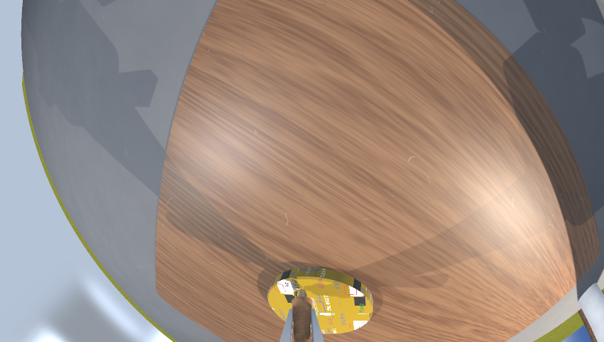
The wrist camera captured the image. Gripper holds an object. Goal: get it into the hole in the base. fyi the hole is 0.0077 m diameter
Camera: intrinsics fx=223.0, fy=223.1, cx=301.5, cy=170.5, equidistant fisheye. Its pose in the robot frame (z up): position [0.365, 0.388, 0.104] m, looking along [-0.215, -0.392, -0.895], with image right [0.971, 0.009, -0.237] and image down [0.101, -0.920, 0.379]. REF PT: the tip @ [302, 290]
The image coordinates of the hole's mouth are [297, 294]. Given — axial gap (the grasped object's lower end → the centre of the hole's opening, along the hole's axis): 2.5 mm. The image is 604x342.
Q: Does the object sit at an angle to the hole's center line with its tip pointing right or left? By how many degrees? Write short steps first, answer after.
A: Tip at [302, 290]
30 mm back along its center line: [302, 330]
If it were straight, that would be at [289, 327]
The difference has a component of 12.6 px right
At about 1.67 px/mm, that's 12.6 / 1.67 = 7.5 mm
Its rear end leans asin(7.5 / 30) = 14° that way, so its tip points left
So: 14° left
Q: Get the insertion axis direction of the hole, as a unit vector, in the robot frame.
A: [0.00, 0.00, -1.00]
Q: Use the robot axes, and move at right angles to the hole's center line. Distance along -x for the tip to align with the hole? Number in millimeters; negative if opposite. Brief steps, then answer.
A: Move right ≈ -1.8 mm, along [0.99, -0.17, 0.00]
Move to the far side ≈ 10.3 mm, along [-0.17, -0.99, 0.00]
x: -1.8 × 0.99 + 10.3 × -0.17 = -3.5 mm
So: 3.5
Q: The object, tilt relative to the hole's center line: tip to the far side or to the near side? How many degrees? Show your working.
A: Tip at [302, 290]
30 mm back along its center line: [302, 330]
If it were straight, that would be at [289, 327]
The difference has a component of 1.2 px to the far side
At about 0.67 px/mm, that's 1.2 / 0.67 = 1.8 mm
Its rear end leans asin(1.8 / 30) = 3° that way, so its tip points to the near side
So: 3° to the near side
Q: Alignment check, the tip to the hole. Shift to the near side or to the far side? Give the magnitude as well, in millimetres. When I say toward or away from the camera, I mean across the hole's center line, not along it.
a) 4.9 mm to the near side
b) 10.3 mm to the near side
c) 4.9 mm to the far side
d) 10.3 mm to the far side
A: d
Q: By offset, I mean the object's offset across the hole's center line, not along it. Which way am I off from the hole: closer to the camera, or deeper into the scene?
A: Closer to the camera.
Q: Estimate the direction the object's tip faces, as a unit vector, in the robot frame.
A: [-0.24, 0.10, -0.97]
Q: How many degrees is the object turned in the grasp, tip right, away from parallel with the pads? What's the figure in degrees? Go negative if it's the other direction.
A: 0
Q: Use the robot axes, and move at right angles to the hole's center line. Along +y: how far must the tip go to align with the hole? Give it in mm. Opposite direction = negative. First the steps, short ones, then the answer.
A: Move right ≈ -1.8 mm, along [0.99, -0.17, 0.00]
Move to the far side ≈ 10.3 mm, along [-0.17, -0.99, 0.00]
y: -1.8 × -0.17 + 10.3 × -0.99 = -9.9 mm
So: -9.9
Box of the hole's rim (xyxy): [292, 291, 303, 297]
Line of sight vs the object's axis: 60°
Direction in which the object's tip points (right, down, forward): [0.00, -0.48, 0.87]
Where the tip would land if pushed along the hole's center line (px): [302, 287]
